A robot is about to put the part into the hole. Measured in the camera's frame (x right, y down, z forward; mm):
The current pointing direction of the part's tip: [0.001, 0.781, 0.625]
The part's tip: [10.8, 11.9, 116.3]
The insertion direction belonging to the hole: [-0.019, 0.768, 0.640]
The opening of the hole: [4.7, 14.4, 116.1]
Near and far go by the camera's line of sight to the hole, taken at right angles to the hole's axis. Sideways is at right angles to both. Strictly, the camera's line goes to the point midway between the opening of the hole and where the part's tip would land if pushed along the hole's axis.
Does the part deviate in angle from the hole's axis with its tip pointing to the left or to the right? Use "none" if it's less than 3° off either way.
none

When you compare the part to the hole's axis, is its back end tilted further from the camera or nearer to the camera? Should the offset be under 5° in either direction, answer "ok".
ok

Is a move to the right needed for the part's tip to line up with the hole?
no

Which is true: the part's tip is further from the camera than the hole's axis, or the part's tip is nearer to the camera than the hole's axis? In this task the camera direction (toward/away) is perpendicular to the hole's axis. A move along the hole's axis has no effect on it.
further
